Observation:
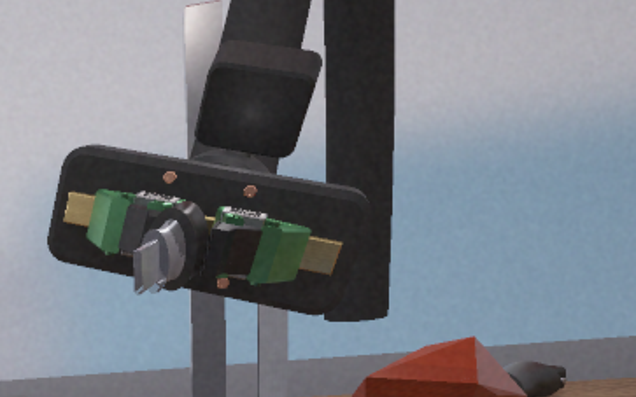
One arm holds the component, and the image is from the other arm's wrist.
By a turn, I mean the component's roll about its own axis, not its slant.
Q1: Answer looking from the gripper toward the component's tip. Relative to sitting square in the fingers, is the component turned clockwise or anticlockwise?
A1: Clockwise

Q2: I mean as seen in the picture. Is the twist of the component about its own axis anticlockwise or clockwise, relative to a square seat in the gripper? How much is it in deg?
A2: Anticlockwise, 16°

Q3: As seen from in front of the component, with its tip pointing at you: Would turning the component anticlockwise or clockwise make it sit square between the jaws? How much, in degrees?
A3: Clockwise, 16°

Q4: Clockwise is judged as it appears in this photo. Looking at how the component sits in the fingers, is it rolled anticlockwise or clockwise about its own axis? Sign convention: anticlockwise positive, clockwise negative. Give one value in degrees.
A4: 16

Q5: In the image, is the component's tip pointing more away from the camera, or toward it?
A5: Toward
